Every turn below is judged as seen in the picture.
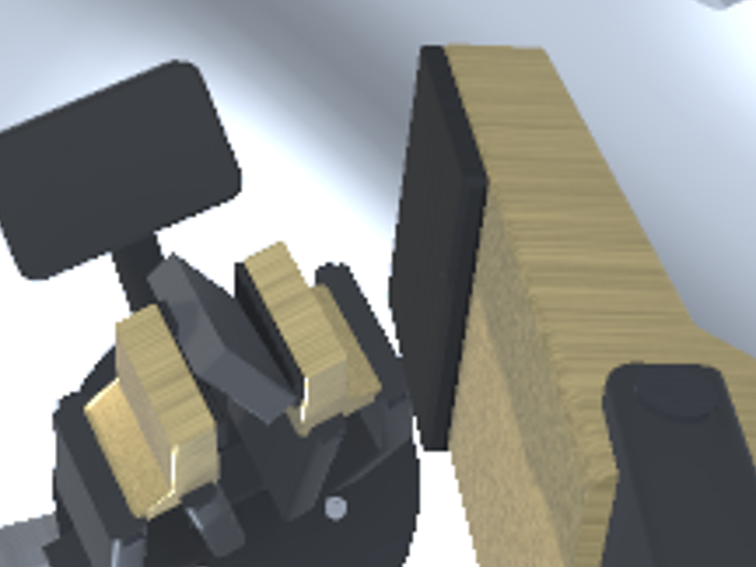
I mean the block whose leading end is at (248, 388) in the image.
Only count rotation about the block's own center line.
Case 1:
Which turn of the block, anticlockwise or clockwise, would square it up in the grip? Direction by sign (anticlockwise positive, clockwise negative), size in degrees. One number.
-25
